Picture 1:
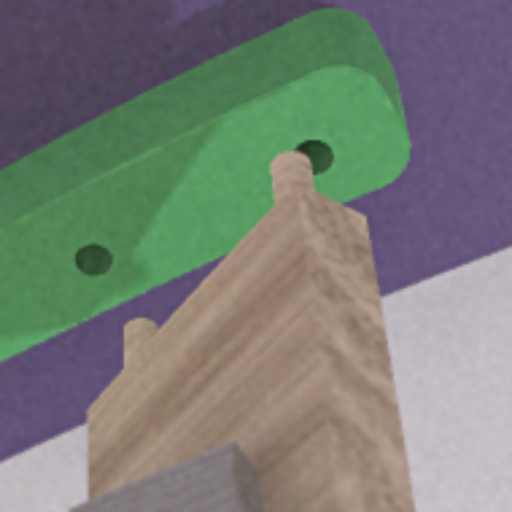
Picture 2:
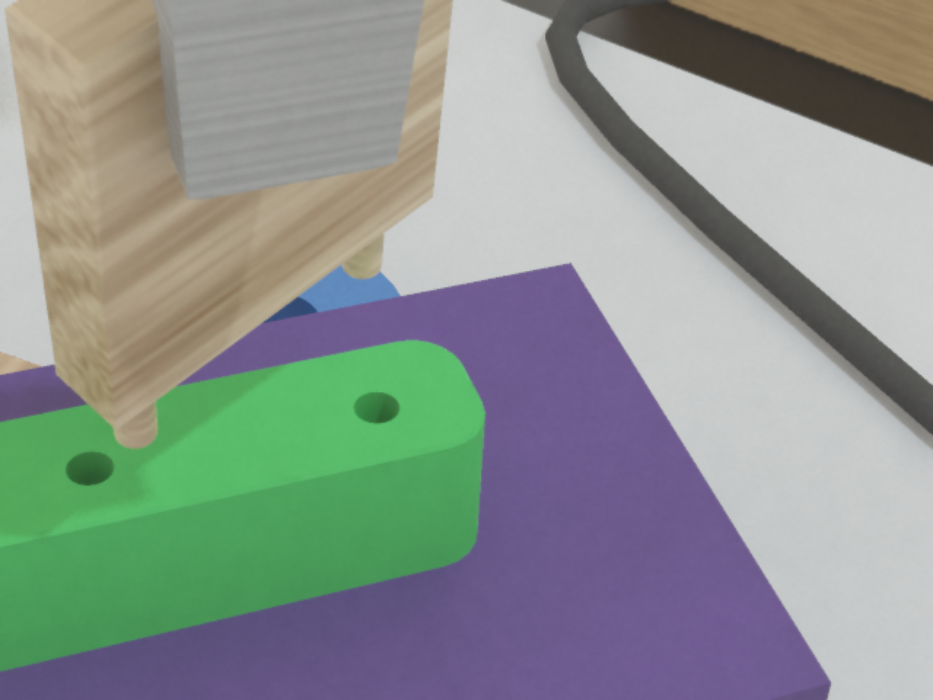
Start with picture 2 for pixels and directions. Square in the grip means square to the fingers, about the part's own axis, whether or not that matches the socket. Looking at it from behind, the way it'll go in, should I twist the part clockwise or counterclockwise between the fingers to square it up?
clockwise
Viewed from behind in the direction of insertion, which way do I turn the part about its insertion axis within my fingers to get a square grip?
Clockwise
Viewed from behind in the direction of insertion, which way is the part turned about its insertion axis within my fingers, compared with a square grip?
Anticlockwise
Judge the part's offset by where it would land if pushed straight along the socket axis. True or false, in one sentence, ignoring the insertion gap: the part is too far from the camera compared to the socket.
True, it is too far from the camera.
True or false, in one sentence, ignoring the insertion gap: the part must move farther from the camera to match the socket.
False, it must not move farther from the camera.
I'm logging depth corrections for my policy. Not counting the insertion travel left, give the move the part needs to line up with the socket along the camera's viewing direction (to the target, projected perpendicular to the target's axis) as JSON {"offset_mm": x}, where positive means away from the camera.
{"offset_mm": -1.1}
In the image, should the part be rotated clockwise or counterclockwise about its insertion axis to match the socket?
clockwise
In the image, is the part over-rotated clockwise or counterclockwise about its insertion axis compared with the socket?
counterclockwise
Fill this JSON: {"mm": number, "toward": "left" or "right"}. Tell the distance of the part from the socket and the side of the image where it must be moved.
{"mm": 2.0, "toward": "left"}
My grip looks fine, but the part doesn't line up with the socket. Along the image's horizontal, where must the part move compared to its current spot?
To the left of it.
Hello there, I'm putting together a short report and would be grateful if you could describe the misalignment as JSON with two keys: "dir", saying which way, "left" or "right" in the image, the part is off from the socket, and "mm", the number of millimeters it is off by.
{"dir": "right", "mm": 2.0}
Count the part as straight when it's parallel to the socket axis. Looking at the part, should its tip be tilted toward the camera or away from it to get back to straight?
toward
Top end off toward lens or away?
toward
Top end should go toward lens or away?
away
